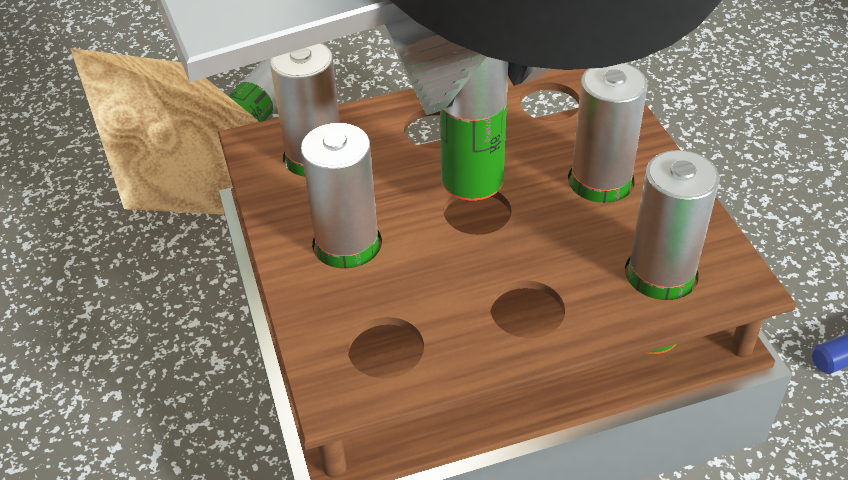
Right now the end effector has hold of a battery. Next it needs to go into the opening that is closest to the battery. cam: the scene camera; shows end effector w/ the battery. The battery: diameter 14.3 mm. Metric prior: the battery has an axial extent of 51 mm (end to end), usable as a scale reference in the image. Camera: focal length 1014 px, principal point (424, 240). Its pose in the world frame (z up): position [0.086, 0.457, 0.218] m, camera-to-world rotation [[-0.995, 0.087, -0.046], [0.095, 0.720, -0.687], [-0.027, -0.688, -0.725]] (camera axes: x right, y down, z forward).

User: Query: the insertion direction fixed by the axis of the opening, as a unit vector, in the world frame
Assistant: [0.00, 0.00, -1.00]
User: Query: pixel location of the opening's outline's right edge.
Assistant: (511, 210)
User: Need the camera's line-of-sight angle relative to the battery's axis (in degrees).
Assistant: 46.9
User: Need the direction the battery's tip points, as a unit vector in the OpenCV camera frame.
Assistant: [0.03, 0.69, 0.72]
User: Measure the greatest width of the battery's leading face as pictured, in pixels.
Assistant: 62
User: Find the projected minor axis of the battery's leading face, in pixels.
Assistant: 42
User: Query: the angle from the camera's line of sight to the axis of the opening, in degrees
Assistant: 45.2
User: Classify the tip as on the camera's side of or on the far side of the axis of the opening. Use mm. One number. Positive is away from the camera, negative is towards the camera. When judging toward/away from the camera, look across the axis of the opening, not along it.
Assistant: 2
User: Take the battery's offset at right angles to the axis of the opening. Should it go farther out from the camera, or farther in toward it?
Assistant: Farther in toward the camera, 2 mm.
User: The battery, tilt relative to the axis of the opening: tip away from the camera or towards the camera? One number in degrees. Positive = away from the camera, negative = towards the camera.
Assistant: 0.0
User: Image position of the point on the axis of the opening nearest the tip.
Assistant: (477, 187)
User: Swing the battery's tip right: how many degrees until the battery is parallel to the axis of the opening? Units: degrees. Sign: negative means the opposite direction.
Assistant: 0.0
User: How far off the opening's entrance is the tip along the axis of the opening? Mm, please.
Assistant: 7 mm
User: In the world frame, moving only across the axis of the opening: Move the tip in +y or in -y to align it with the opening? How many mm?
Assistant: 3 mm +y
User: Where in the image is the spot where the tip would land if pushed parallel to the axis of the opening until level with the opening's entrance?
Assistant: (472, 203)
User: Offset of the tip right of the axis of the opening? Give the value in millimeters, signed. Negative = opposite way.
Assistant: -1
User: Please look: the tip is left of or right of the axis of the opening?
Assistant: Left
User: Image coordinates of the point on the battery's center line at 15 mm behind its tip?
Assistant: (472, 129)
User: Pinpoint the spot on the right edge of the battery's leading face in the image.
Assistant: (503, 180)
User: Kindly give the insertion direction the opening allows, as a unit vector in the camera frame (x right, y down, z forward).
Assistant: [0.03, 0.69, 0.72]
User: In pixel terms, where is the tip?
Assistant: (472, 180)
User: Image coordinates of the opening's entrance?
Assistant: (477, 210)
